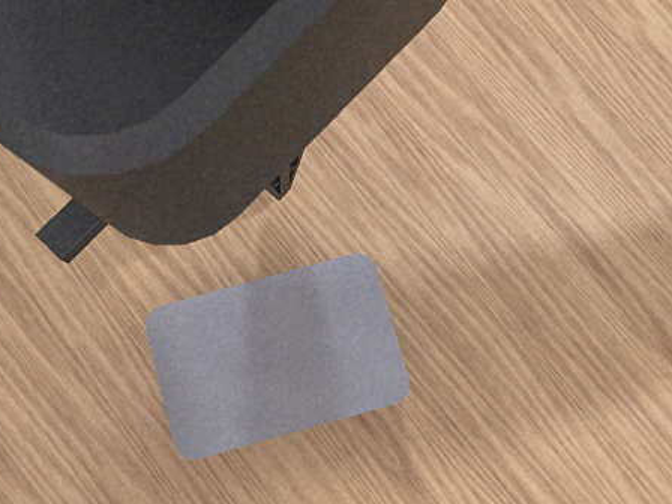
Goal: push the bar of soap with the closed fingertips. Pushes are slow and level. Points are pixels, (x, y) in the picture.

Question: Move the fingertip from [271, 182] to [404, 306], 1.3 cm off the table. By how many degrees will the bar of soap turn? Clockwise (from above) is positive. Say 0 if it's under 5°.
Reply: 25
